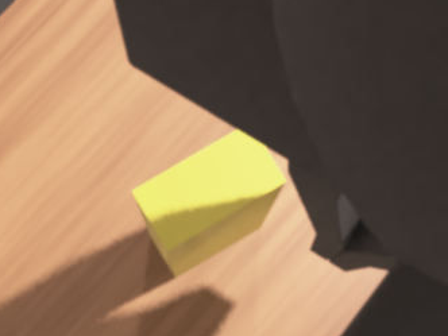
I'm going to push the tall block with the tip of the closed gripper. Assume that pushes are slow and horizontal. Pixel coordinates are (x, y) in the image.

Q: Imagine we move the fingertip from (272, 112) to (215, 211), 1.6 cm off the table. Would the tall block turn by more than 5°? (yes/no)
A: no
